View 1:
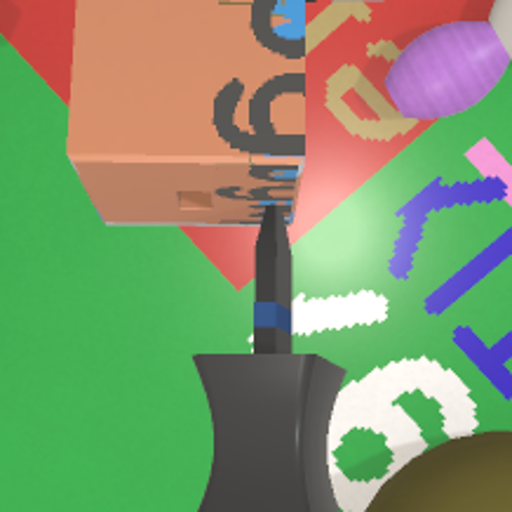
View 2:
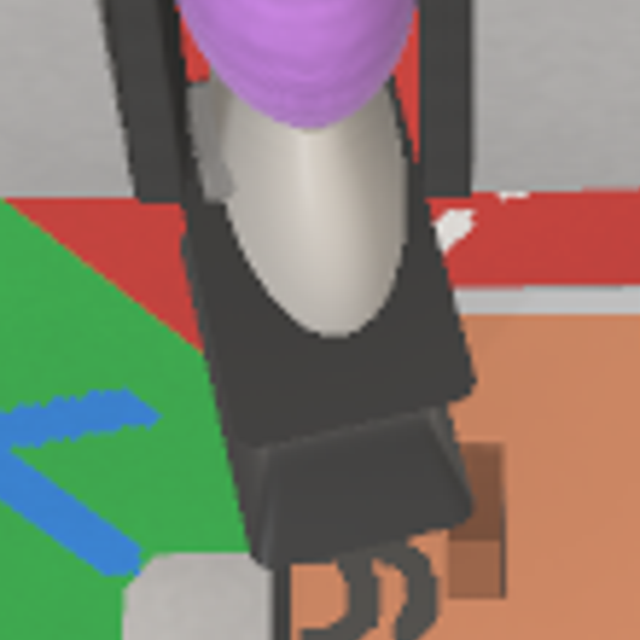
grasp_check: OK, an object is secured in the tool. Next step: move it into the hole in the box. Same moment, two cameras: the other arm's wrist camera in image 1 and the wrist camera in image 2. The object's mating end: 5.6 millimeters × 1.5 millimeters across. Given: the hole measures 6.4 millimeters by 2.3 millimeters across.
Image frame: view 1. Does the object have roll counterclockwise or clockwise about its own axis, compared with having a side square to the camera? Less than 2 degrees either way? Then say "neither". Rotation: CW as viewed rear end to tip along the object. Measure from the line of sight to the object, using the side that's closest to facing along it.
counterclockwise

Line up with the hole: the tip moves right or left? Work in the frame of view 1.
left

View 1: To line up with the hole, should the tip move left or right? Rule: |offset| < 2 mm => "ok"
left

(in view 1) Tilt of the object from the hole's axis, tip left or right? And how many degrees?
0 degrees

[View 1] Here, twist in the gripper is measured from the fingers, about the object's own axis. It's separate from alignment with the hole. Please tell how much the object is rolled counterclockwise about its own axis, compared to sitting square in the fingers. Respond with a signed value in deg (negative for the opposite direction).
13

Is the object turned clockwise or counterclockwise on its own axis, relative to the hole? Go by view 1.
counterclockwise

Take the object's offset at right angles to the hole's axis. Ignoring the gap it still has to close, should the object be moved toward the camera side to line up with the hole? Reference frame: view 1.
Yes

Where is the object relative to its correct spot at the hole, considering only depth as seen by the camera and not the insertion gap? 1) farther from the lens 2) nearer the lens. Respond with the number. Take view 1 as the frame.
1

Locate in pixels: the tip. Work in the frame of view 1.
(274, 208)

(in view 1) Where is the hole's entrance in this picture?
(194, 201)

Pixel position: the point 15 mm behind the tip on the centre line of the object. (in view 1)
(272, 433)

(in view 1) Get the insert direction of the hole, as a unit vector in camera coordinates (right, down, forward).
[0.01, -0.93, 0.37]

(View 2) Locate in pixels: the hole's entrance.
(476, 517)

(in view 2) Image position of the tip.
(332, 485)

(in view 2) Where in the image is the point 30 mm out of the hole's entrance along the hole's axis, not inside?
(481, 151)

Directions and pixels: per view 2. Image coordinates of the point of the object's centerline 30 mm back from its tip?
(304, 113)

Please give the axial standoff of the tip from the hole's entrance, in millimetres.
0 mm

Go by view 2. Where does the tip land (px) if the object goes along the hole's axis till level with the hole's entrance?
(332, 486)

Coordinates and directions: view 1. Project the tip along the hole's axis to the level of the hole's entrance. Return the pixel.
(274, 205)
